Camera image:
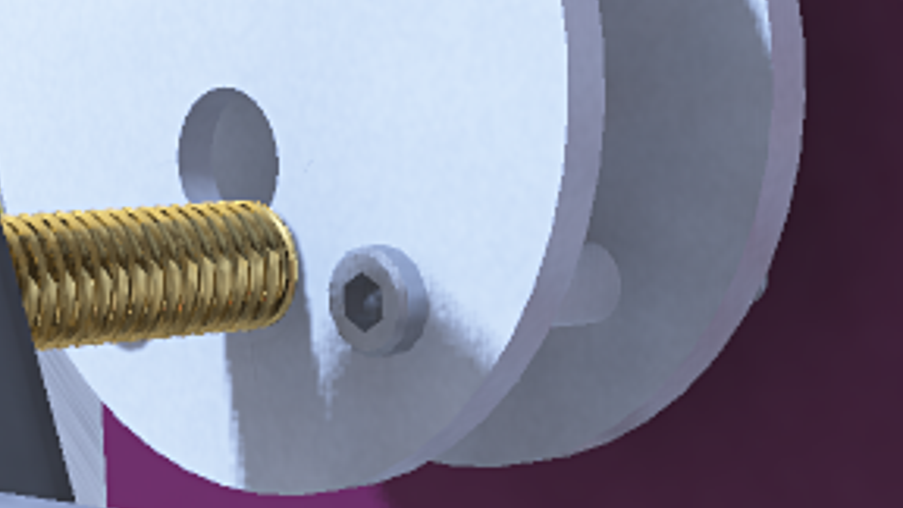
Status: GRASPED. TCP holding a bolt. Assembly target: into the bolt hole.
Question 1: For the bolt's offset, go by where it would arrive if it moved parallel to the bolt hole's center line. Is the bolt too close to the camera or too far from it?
Too close
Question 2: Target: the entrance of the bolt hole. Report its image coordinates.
[226, 161]
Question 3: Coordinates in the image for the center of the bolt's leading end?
[256, 264]
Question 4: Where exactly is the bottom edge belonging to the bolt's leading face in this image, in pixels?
[261, 327]
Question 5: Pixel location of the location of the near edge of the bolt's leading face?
[300, 262]
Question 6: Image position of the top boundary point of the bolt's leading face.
[250, 201]
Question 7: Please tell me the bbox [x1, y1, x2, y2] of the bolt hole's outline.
[177, 87, 278, 235]
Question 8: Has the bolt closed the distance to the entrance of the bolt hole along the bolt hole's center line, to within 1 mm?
Yes
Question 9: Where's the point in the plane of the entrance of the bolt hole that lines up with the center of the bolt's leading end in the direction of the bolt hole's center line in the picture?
[257, 264]
